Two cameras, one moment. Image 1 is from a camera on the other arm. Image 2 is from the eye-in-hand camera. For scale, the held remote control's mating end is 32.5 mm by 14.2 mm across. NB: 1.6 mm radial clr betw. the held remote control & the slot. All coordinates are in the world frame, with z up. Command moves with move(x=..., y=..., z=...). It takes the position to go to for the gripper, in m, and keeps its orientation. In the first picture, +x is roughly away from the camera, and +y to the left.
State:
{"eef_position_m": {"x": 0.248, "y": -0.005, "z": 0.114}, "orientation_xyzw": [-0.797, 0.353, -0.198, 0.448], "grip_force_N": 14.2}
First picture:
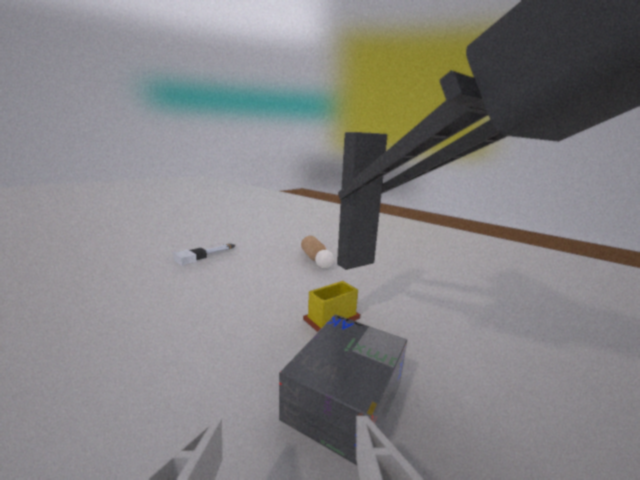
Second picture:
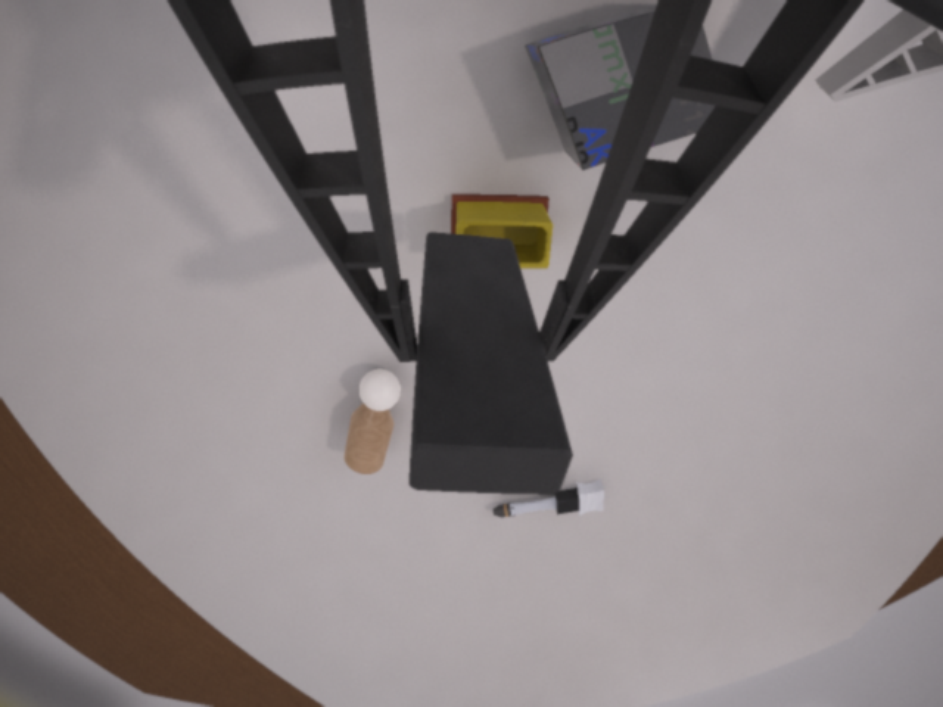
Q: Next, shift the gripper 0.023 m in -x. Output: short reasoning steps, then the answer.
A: Now at {"x": 0.248, "y": -0.005, "z": 0.114}
Move by {"x": -0.023, "y": 0.000, "z": 0.000}
x: 0.248 - 0.023 = 0.225
y: -0.005 + 0.000 = -0.005
z: 0.114 + 0.000 = 0.114
Answer: move(x=0.225, y=-0.005, z=0.114)
